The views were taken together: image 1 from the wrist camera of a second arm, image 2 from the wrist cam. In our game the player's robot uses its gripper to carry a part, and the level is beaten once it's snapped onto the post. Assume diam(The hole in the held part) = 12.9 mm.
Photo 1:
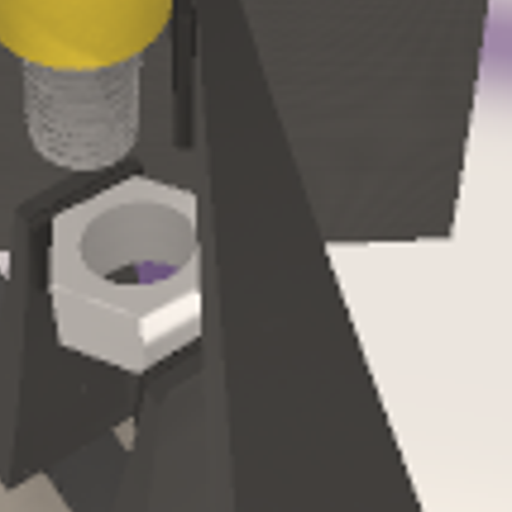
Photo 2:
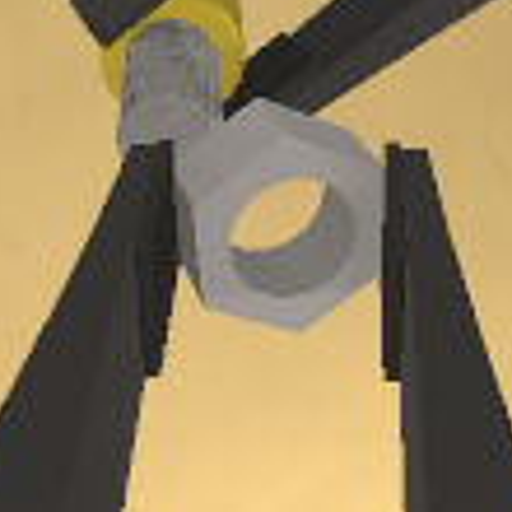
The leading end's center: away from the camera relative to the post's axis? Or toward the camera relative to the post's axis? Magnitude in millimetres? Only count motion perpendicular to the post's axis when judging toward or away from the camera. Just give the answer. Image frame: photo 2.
away, 0.4 mm
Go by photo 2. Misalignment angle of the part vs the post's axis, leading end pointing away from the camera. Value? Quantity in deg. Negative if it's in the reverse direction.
3.6
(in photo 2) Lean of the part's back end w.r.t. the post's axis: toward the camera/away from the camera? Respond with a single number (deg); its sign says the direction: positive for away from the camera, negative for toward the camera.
-3.6
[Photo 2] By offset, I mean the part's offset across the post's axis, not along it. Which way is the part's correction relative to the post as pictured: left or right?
Left
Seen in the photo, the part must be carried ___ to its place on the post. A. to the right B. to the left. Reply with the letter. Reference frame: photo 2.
B
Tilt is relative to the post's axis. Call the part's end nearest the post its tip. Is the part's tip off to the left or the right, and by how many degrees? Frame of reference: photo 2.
The left, 13.6°
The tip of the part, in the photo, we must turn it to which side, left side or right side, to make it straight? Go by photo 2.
right
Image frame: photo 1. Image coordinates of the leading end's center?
(138, 242)
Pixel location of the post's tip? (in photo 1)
(84, 127)
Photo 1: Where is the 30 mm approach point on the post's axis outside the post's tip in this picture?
(90, 263)
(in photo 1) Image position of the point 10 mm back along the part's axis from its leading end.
(144, 301)
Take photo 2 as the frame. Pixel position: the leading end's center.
(264, 194)
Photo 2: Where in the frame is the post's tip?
(169, 143)
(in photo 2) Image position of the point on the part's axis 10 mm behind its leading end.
(293, 238)
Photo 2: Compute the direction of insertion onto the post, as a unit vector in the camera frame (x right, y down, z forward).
[-0.07, -0.45, 0.89]
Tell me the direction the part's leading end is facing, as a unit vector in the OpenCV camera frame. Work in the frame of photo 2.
[-0.30, -0.38, 0.88]
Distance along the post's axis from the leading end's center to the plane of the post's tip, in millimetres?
11.0 mm
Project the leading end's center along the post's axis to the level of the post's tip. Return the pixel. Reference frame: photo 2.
(259, 143)
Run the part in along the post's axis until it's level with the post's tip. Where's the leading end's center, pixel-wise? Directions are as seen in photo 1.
(138, 189)
